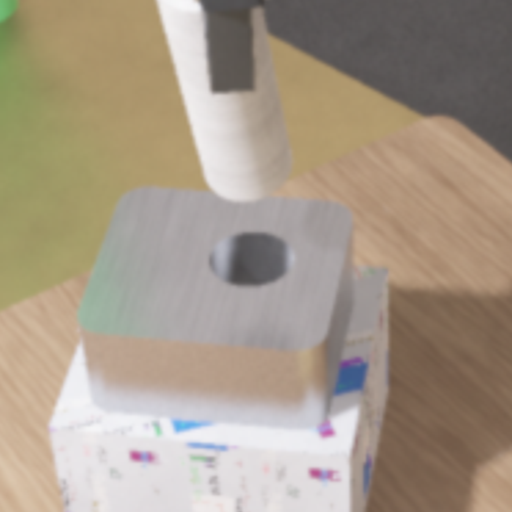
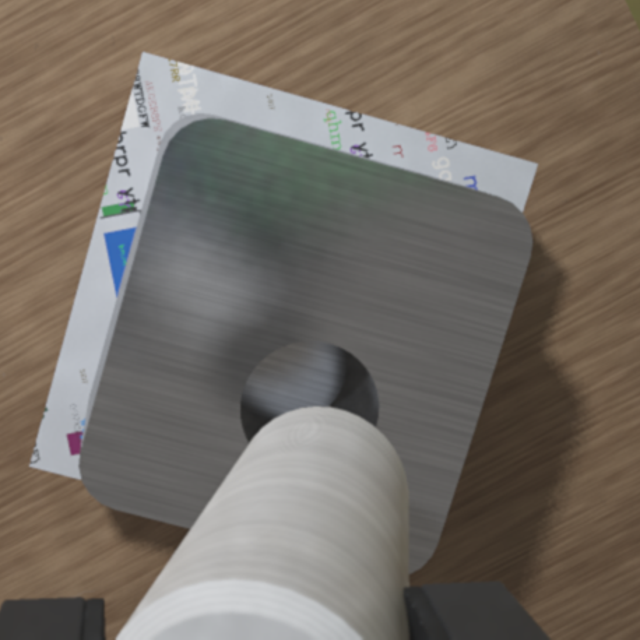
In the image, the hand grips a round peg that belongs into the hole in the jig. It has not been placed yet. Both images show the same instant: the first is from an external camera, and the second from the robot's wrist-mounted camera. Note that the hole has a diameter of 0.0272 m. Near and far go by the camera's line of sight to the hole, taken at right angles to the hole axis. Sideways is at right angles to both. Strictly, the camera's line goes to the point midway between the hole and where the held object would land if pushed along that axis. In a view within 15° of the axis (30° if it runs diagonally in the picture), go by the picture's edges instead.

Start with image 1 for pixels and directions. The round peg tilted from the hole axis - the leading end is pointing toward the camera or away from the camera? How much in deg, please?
away, 14.4°
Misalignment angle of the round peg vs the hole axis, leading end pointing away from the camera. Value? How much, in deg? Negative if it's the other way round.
14.4
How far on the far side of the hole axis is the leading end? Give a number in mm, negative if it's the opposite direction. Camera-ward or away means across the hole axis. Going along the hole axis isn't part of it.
-4
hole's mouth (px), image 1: [251, 258]
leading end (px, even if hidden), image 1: [249, 169]
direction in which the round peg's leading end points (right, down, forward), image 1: [0.12, 0.48, 0.87]
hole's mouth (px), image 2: [309, 409]
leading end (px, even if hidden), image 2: [322, 488]
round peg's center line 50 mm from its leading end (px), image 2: [288, 597]
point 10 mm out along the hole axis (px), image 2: [318, 425]
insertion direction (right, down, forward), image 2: [-0.03, -0.13, 0.99]
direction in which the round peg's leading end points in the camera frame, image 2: [0.22, -0.01, 0.98]
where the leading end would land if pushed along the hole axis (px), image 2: [289, 415]
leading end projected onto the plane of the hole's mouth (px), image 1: [256, 266]
